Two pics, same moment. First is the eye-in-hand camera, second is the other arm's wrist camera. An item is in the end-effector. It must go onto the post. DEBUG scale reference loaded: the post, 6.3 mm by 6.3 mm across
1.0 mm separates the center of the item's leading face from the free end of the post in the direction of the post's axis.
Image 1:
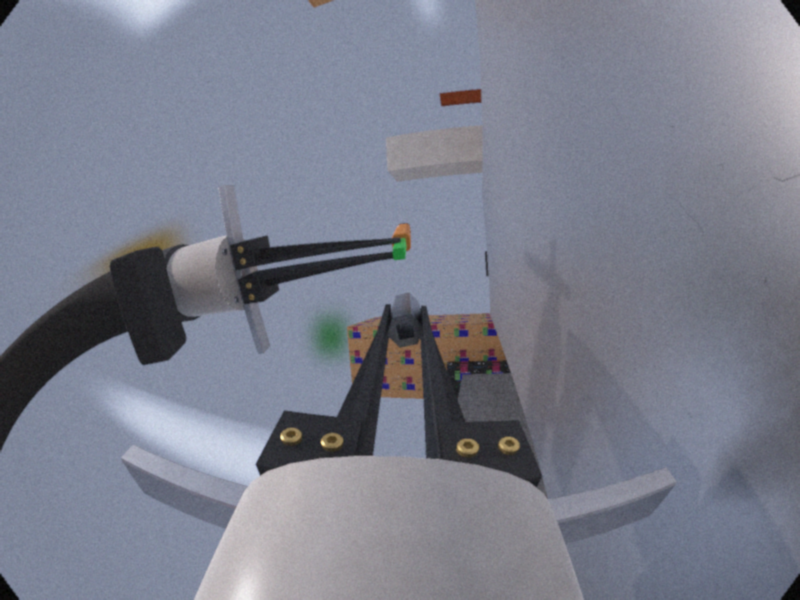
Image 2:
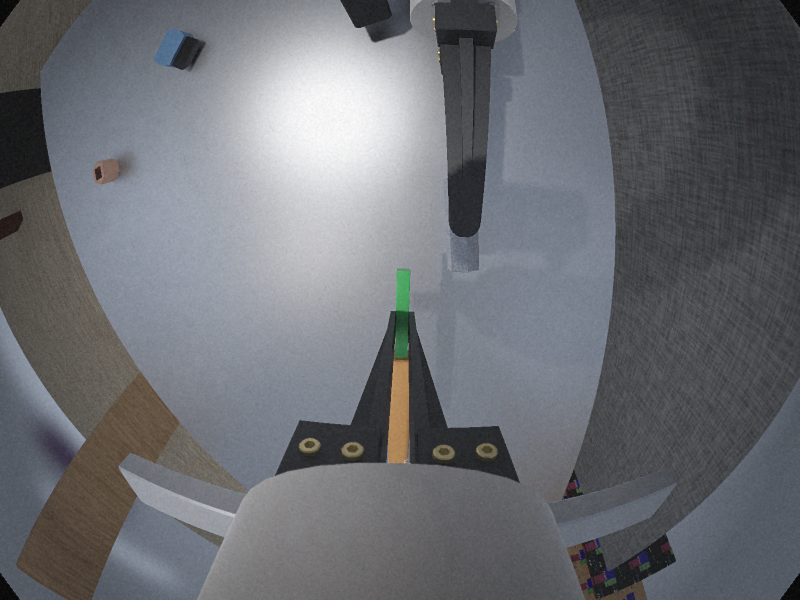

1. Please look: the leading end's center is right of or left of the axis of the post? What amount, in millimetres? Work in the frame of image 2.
right, 28.4 mm
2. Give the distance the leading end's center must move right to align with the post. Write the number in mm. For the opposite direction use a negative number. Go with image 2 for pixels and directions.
-28.4
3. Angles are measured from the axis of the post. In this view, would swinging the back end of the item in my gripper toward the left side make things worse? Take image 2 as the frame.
Yes
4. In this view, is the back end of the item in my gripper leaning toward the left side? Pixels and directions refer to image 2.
Yes
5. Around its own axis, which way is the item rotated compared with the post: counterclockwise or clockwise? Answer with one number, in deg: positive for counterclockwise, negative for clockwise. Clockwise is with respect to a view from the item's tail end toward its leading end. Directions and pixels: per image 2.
5
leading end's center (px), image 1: (405, 305)
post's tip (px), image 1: (398, 254)
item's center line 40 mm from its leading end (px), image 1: (405, 328)
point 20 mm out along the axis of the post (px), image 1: (397, 261)
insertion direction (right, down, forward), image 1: [0.03, -0.32, 0.95]
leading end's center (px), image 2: (463, 269)
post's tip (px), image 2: (403, 269)
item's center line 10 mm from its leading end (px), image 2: (462, 249)
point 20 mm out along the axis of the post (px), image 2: (404, 227)
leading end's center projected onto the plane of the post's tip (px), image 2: (463, 271)
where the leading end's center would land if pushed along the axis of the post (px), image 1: (405, 304)
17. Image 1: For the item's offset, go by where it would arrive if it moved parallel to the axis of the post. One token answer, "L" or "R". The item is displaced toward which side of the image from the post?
R
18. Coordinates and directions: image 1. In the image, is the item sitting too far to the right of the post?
Yes
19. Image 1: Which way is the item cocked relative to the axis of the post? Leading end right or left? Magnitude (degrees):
left, 1°
